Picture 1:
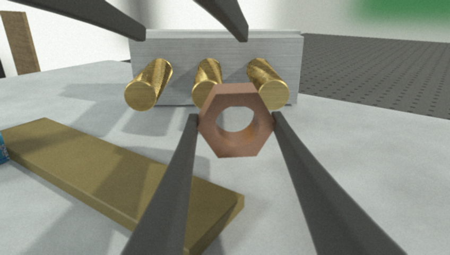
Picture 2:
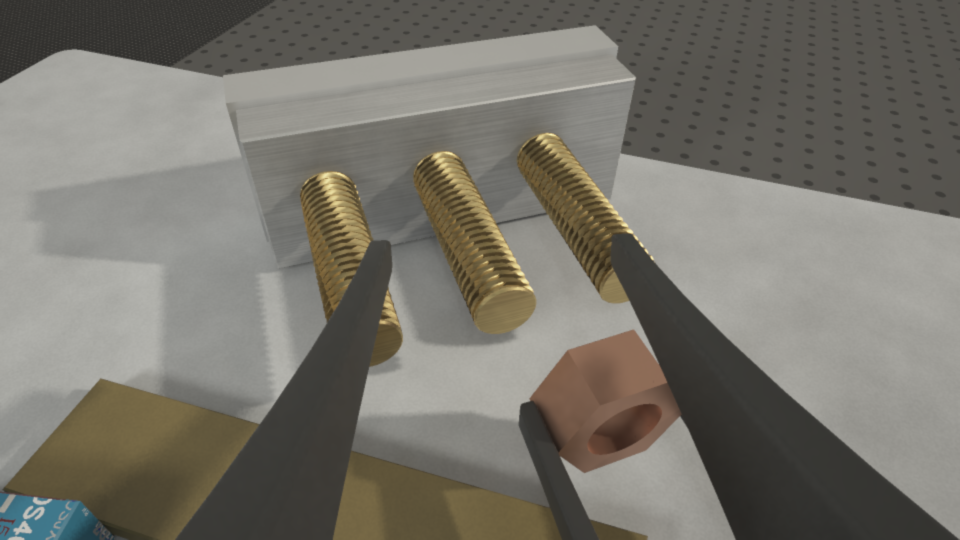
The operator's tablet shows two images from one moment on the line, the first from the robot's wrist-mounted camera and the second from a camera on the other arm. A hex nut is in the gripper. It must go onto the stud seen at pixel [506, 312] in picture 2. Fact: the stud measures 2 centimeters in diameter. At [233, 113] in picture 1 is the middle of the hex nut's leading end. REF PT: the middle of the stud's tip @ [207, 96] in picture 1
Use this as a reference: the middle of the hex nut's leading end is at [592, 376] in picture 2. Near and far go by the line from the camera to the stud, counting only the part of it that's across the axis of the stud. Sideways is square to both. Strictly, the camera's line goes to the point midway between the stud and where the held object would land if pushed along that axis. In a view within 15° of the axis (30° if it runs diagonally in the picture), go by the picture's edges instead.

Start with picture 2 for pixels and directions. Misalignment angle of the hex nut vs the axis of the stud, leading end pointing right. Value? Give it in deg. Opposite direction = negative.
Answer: -2
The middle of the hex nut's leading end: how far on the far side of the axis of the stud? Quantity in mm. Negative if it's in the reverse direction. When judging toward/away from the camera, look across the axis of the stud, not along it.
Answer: 5.9
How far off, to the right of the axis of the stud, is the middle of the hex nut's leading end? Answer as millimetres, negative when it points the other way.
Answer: 12.9
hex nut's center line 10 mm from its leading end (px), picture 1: [235, 121]
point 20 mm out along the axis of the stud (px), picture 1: [206, 107]
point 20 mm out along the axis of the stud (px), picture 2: [532, 366]
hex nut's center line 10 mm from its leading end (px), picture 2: [611, 407]
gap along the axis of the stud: 27.8 mm
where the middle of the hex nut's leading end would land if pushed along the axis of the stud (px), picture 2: [551, 303]
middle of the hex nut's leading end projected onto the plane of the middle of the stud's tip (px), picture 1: [231, 96]
